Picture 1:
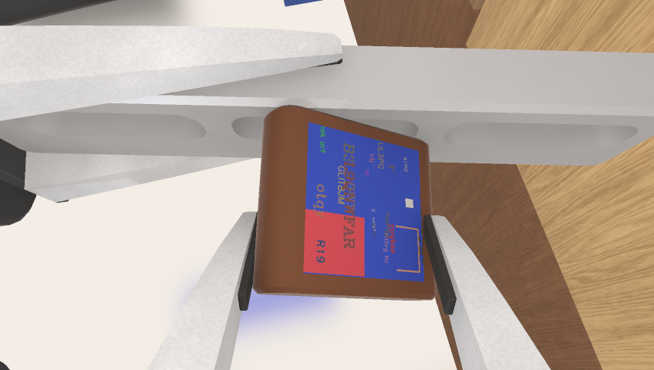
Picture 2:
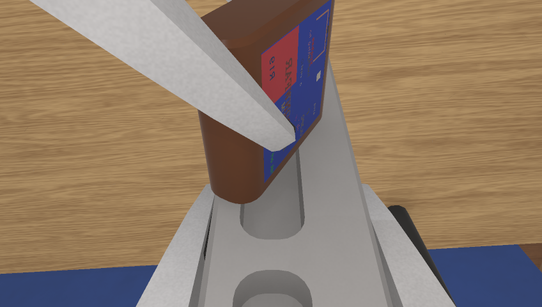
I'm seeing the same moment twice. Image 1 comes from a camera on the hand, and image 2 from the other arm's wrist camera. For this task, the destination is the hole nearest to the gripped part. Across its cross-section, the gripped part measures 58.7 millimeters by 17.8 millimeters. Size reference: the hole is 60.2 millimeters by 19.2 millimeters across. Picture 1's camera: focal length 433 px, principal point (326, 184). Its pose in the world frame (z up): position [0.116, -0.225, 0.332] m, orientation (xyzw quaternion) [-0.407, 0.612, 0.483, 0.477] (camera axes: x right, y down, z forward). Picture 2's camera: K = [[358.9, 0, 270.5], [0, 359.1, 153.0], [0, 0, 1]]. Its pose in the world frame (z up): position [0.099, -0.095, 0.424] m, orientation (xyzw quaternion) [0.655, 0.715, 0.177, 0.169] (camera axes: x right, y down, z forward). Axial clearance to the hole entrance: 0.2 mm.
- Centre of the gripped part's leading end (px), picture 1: (351, 132)
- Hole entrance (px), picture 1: (325, 130)
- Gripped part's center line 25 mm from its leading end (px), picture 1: (351, 206)
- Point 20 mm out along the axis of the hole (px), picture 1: (323, 189)
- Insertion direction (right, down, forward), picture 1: [0.02, -0.96, 0.28]
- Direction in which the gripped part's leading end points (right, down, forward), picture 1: [0.02, -0.96, 0.29]
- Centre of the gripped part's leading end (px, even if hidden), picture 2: (272, 147)
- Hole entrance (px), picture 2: (272, 164)
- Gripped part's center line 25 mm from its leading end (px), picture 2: (272, 87)
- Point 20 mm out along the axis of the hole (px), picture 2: (272, 117)
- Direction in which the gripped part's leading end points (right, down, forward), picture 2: [0.00, 0.74, 0.67]
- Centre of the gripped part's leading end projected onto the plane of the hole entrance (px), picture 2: (272, 147)
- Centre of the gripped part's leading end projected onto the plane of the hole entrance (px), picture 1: (351, 131)
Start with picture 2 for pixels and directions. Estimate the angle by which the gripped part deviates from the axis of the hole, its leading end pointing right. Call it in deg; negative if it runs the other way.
0
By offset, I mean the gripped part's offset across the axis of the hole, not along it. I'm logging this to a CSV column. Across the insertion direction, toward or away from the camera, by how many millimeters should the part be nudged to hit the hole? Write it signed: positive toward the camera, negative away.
8.7
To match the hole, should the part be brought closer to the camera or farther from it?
Closer
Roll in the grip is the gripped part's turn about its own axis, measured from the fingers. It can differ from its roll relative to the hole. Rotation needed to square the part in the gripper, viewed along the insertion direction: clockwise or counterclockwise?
Counterclockwise
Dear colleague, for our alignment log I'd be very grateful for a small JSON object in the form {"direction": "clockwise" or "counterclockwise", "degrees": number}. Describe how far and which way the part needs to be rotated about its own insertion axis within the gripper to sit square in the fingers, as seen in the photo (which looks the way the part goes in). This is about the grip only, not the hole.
{"direction": "counterclockwise", "degrees": 30}
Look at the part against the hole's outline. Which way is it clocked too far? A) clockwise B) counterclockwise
A
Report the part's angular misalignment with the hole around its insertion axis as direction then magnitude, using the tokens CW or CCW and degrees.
CW 30
